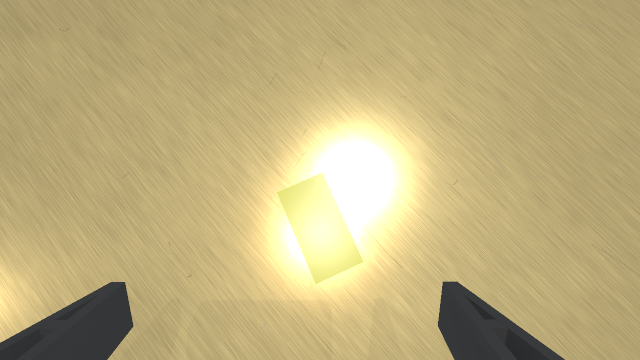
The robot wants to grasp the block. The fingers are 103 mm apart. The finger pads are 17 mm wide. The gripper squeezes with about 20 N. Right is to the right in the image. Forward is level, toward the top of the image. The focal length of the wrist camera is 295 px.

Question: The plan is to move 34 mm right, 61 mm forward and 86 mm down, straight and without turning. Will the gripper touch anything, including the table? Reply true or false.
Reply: true

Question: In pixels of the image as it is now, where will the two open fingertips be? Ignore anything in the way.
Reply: (276, 175) and (433, 175)

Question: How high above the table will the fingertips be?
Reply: -8 mm

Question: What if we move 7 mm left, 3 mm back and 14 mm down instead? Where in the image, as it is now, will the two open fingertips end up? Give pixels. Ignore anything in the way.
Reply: (135, 303) and (407, 303)

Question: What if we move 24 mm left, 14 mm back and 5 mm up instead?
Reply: (35, 357) and (370, 356)

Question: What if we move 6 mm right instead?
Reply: (146, 304) and (457, 304)
